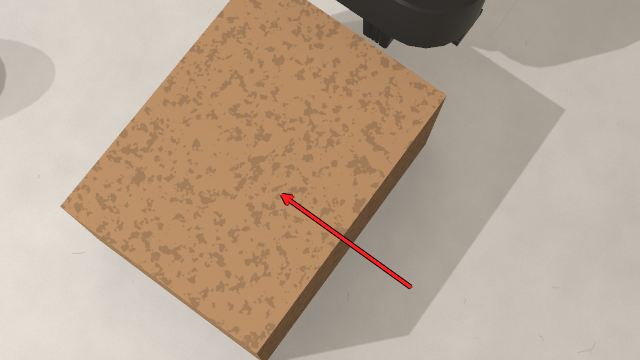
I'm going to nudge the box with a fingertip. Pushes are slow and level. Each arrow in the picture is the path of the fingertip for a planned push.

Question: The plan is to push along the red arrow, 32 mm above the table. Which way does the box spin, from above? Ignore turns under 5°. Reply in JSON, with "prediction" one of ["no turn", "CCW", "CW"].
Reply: {"prediction": "no turn"}
